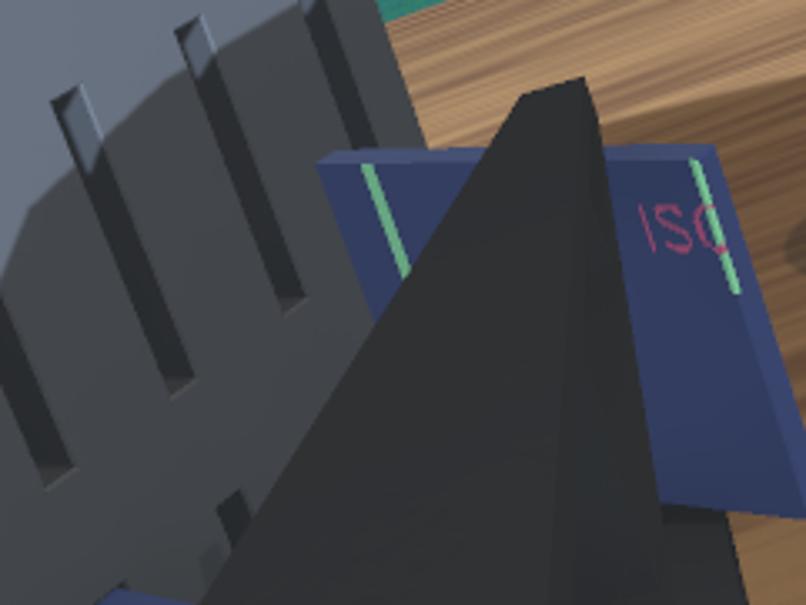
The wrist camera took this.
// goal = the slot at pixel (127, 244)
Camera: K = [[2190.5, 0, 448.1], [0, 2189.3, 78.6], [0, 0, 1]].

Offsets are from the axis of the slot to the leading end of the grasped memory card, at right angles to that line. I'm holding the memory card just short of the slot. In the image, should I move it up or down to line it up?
up

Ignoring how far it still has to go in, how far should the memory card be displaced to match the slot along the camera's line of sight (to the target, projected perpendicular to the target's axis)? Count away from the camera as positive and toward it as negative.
-4 mm

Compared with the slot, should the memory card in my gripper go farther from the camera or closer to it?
It should go closer to the camera.
